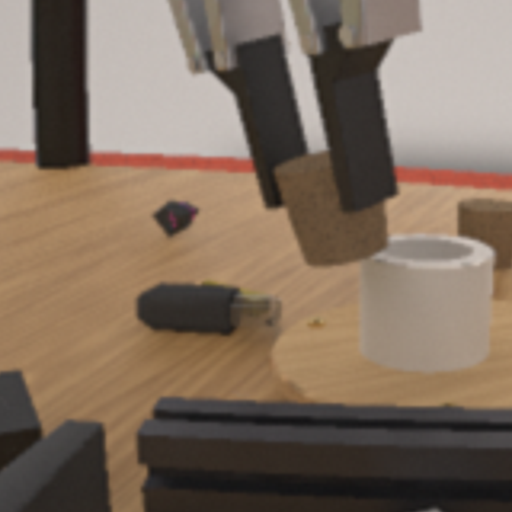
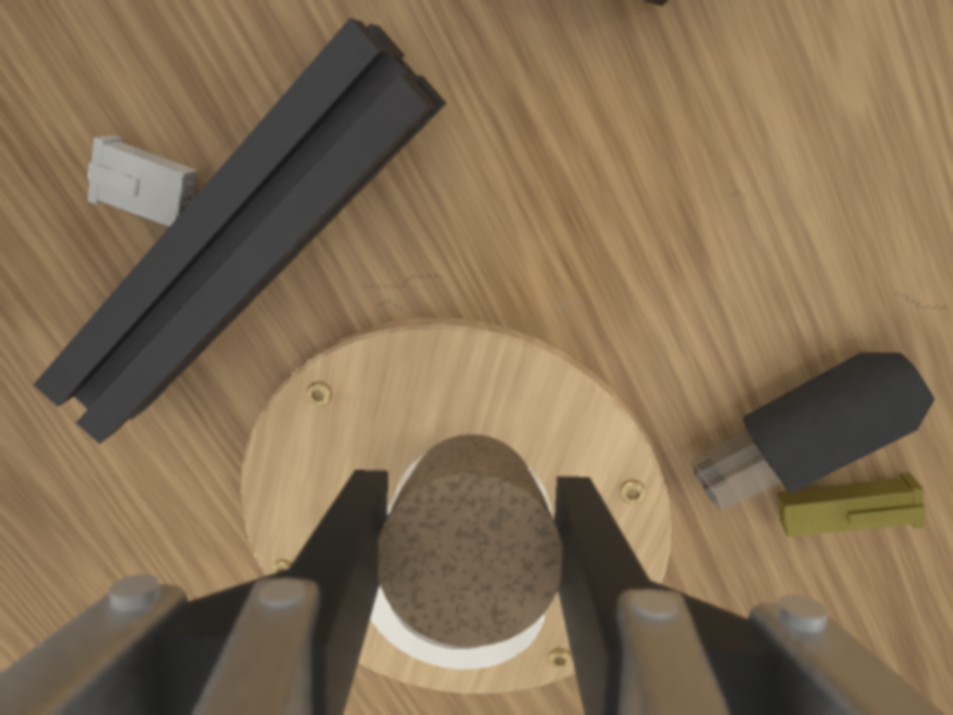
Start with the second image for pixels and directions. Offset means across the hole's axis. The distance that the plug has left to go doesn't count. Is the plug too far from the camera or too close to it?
Too close to the camera, by 28 mm.
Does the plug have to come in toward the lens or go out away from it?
out
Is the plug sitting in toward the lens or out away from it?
in
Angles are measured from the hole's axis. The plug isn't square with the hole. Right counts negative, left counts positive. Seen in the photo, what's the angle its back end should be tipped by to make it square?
5.1°
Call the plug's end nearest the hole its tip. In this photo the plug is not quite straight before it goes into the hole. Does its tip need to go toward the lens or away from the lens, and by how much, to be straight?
Toward the lens, 12.1°
